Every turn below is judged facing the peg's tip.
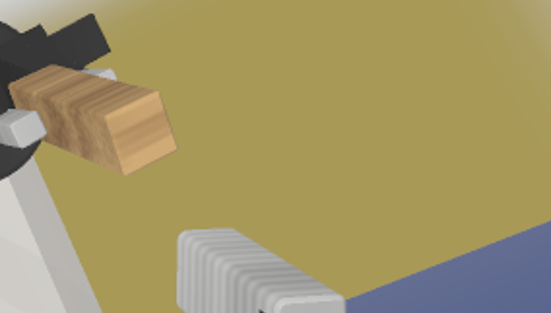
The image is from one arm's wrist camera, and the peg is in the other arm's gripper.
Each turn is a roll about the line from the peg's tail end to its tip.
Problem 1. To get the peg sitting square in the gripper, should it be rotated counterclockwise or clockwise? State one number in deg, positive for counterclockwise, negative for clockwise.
+4
